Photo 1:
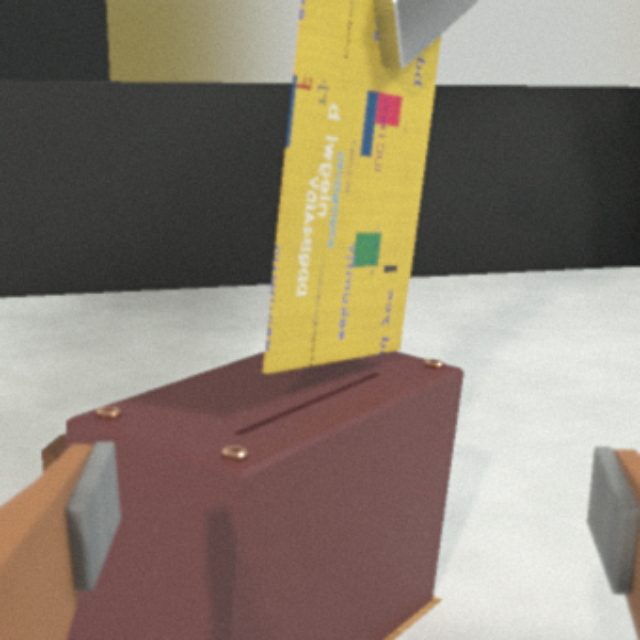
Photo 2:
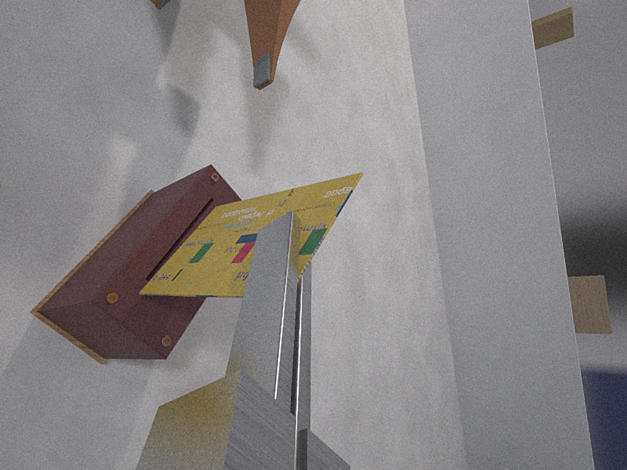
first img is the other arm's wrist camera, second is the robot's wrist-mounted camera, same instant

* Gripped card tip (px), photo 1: (337, 360)
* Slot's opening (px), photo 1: (314, 401)
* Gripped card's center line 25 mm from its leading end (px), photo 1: (351, 241)
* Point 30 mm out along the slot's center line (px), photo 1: (327, 258)
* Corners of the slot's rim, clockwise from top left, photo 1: (234, 432), (374, 373), (381, 374), (242, 434)
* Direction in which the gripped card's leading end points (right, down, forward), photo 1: [-0.12, 0.96, 0.25]
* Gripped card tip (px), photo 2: (181, 246)
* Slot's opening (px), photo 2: (183, 235)
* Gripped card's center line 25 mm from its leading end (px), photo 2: (213, 242)
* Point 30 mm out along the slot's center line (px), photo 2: (222, 222)
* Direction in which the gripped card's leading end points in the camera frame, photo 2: [-0.74, 0.09, 0.67]
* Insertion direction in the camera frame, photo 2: [-0.76, 0.19, 0.62]
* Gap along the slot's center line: 7 mm
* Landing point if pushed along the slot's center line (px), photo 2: (172, 249)
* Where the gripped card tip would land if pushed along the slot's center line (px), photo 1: (334, 391)
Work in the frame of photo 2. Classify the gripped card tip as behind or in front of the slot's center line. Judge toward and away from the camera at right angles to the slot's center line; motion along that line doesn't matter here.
In front
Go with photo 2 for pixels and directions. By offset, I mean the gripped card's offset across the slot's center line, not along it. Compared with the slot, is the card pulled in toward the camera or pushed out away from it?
Pulled in
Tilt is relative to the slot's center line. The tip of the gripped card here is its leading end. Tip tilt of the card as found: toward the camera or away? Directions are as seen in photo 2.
As found, the tip is tilted 4° away from the camera.
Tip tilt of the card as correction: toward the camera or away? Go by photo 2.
As correction, the tip should be tilted 4° toward the camera.
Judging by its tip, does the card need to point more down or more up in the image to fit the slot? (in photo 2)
down
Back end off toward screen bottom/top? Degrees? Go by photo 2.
Toward screen bottom, 5°
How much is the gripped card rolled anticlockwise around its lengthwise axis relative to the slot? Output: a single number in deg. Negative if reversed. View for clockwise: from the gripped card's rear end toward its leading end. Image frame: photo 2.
-1
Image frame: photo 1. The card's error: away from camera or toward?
Away from the camera.
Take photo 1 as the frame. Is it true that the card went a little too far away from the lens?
Yes
